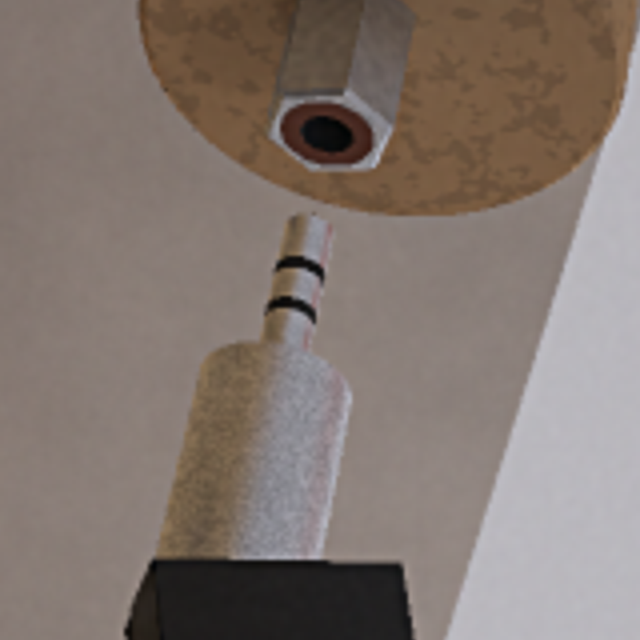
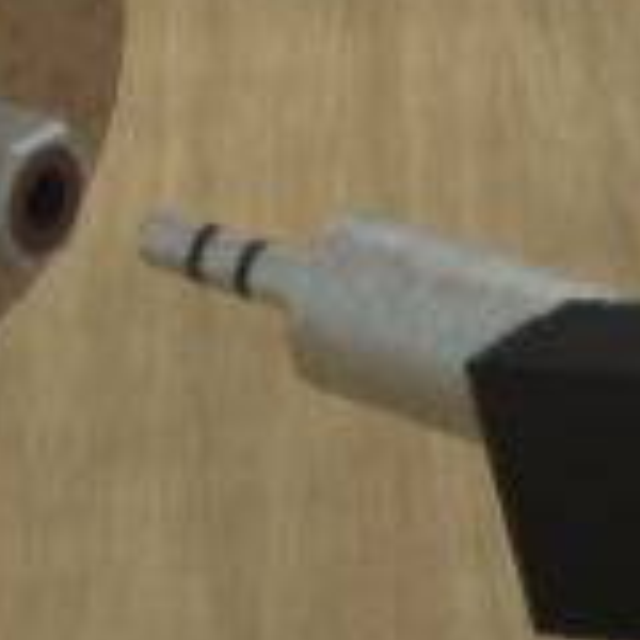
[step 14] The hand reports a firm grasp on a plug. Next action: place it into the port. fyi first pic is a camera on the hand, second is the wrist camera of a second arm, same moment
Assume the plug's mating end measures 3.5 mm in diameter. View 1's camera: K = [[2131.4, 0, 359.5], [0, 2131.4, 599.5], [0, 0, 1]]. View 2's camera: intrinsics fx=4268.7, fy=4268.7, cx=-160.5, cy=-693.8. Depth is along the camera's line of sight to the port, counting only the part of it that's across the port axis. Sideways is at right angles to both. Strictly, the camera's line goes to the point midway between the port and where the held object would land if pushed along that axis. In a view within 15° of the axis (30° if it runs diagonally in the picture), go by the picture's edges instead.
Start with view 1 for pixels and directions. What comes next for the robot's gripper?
It's lined up and straight, so slide it straight in.
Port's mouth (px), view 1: x=327, y=134
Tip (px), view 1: x=310, y=224
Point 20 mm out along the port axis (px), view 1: x=278, y=359
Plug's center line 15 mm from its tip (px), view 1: x=272, y=399
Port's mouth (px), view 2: x=45, y=201
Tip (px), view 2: x=150, y=234
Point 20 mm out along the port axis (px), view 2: x=309, y=290
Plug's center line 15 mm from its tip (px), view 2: x=354, y=303
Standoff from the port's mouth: 8.3 mm
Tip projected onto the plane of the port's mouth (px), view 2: x=43, y=198
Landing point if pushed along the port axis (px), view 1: x=329, y=134

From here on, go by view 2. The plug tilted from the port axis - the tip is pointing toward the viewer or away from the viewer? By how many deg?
0°

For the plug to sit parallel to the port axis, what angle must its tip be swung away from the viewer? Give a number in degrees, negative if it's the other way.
0
